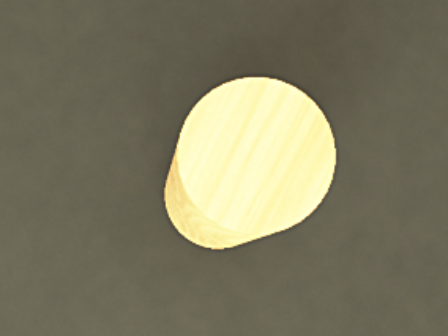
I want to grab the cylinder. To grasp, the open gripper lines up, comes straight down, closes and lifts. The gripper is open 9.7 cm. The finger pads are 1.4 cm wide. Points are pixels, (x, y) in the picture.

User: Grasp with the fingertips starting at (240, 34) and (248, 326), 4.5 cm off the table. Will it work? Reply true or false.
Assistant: true
